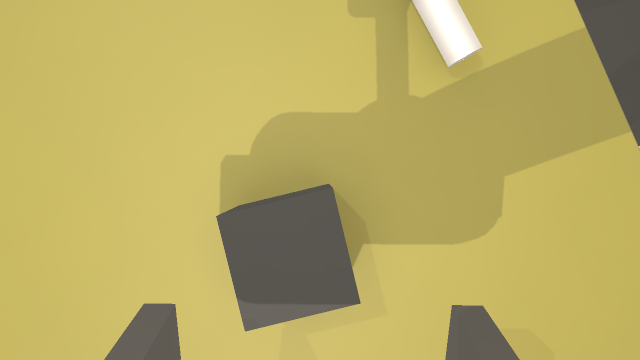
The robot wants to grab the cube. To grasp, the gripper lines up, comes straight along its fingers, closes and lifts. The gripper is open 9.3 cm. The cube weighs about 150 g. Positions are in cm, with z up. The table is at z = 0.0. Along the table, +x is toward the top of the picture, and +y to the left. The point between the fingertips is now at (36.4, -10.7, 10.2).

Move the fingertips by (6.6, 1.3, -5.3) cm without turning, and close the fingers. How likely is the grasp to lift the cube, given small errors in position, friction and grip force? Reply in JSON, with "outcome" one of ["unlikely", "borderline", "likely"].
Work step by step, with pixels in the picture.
Open fingertips: (189, 146) and (384, 148)
Their height above the table: 4.9 cm
Way in: clear.
Between the pads: nothing. They close 0.5 cm to the side of it.
Answer: {"outcome": "unlikely"}

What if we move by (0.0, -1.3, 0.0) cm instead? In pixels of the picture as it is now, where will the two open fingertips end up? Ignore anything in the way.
(217, 328) and (483, 329)

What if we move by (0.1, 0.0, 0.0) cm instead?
(180, 325) and (446, 326)

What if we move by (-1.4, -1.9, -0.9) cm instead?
(240, 356) and (490, 357)

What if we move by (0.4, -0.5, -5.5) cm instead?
(228, 275) and (419, 276)

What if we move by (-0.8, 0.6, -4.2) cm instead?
(198, 308) and (402, 309)

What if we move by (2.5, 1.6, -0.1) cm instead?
(134, 256) and (400, 257)

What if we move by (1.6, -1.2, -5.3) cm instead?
(241, 250) and (435, 252)

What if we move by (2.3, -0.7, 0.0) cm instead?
(201, 261) and (468, 263)
